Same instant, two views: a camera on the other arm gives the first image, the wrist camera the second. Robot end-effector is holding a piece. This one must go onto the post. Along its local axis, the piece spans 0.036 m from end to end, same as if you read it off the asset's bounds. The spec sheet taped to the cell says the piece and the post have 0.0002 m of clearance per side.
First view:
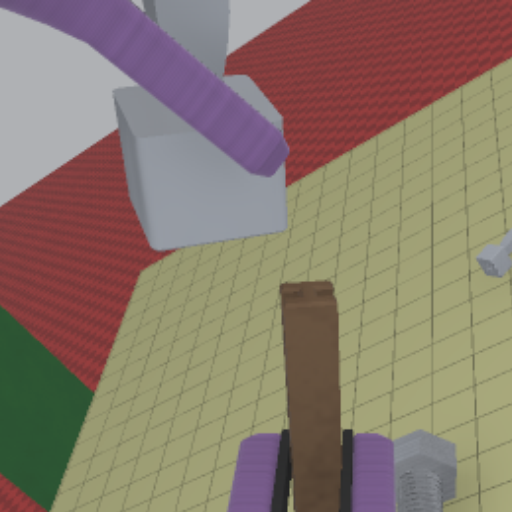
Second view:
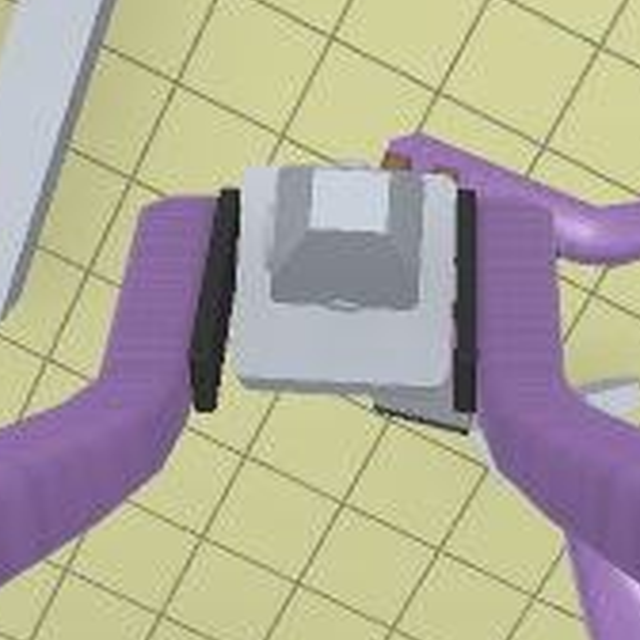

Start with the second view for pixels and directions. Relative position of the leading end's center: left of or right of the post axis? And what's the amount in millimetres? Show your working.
Leading end at (344, 297), post at (412, 195)
Gap along the axis ≈ 8.0 mm
Pushed straight on, it lands at (350, 313)
Its miss has a component of 60.7 px left
Scale that way ≈ 14.16 px/mm
Offset = 60.7 / 14.16 = 4.3 mm
So: 4.3 mm left
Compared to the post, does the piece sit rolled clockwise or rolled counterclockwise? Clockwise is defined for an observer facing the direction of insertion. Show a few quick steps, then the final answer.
Across its leading end, its midline runs from (244, 291) to (442, 302)
Matched to the post, that would run from (248, 271) to (439, 322)
So it's rolled about 12° counterclockwise
So: counterclockwise
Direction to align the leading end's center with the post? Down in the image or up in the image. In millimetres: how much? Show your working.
Leading end at (344, 297), post at (412, 195)
Gap along the axis ≈ 8.0 mm
Pushed straight on, it lands at (350, 313)
Its miss has a component of 118.7 px down in the image
Scale that way ≈ 13.87 px/mm
Offset = 118.7 / 13.87 = 8.6 mm
So: 8.6 mm up
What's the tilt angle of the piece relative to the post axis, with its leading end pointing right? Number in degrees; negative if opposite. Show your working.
Leading end at (344, 297)
30 mm back along its center line: (348, 220)
If it were straight, that would be at (308, 210)
The difference has a component of 40.3 px right
At about 19.91 px/mm, that's 40.3 / 19.91 = 2.0 mm
Its back end leans asin(2.0 / 30) = 4° that way, so its leading end points left
So: -4
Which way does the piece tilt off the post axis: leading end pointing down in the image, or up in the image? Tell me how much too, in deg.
1 deg up
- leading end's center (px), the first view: (207, 213)
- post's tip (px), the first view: (308, 291)
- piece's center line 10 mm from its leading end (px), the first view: (195, 110)
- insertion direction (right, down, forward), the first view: [0.00, 0.81, 0.59]
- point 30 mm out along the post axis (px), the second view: (400, 87)
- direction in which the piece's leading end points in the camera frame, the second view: [-0.08, 0.17, 0.98]
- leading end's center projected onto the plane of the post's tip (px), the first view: (215, 289)
